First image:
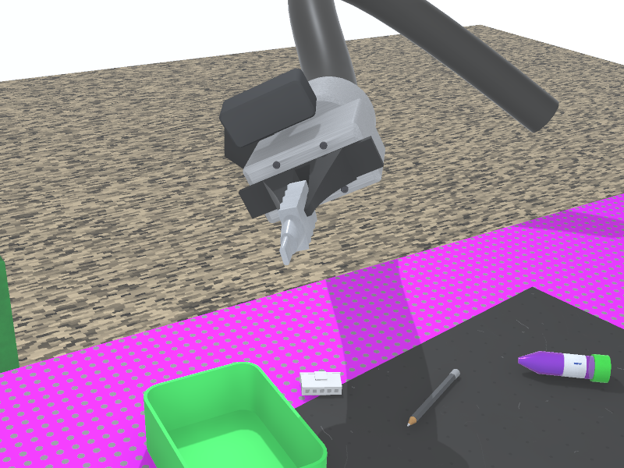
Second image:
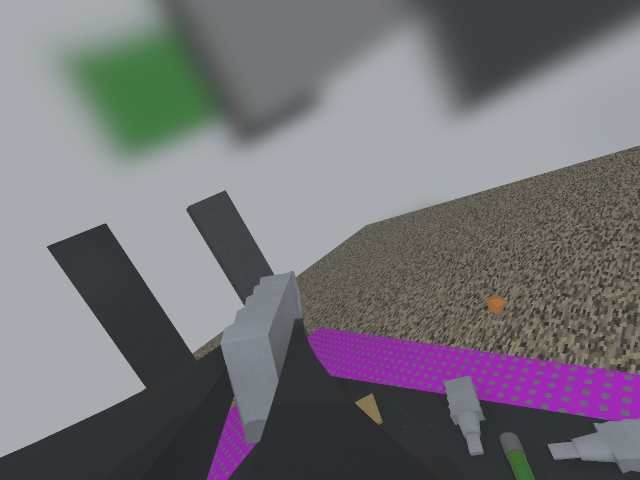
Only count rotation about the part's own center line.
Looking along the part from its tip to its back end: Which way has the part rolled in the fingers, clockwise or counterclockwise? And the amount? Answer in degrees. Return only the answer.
10 degrees clockwise
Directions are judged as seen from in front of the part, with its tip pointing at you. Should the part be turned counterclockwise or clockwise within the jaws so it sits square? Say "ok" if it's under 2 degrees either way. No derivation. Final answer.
Counterclockwise
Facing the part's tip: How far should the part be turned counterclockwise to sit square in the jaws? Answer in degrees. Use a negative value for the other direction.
10
